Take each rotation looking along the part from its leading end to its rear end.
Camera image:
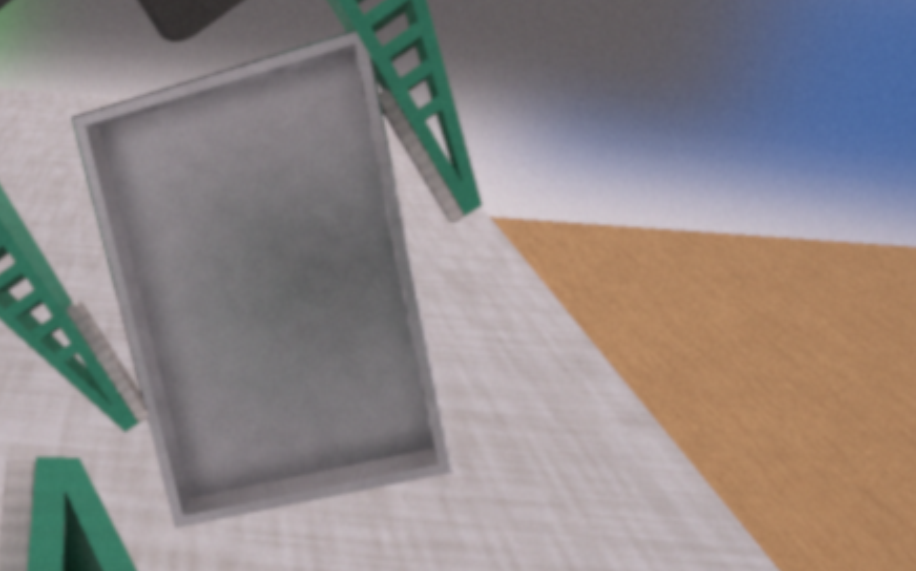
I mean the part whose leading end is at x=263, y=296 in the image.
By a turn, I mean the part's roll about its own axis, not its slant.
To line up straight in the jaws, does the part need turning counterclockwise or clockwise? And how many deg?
19° counterclockwise
